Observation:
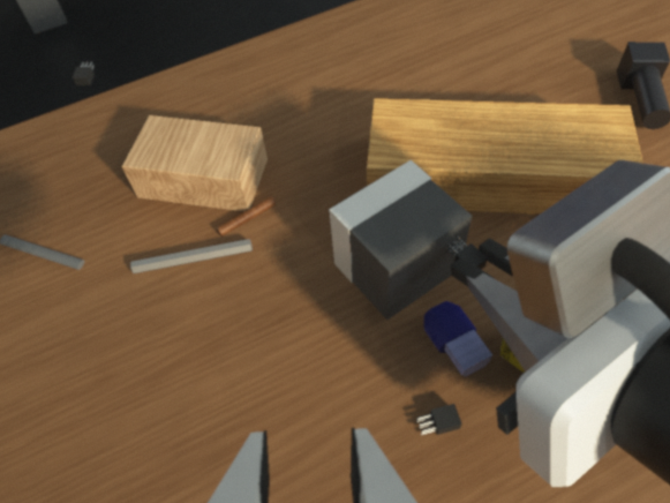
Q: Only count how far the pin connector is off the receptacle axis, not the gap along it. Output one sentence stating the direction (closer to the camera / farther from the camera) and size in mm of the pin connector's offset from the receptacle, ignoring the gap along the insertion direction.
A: The pin connector is 4 mm closer to the camera.
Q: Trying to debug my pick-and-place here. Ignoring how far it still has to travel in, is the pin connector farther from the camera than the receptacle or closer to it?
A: Closer
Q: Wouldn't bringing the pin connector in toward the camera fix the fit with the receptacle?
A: No
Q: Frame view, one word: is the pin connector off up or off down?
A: up
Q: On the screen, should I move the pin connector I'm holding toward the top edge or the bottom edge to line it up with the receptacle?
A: bottom
